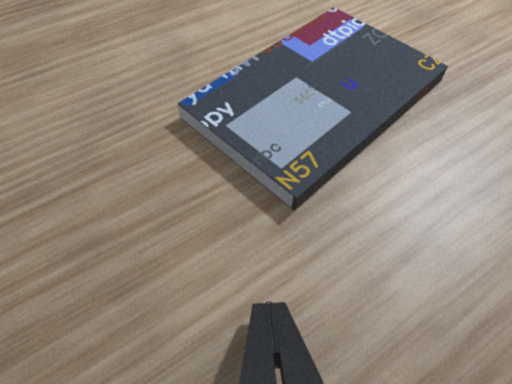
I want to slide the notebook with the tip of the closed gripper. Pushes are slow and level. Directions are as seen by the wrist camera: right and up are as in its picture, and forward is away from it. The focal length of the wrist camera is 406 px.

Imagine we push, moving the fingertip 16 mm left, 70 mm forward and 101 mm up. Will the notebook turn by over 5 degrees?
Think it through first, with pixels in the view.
The push goes from [268, 308] to [238, 100].
In the view, it goes mostly up.
The center of mass is at [317, 91].
The push's line passes left of the center of mass.
Pushing up, left of the center of mass, turns it clockwise.
Answer: Yes.
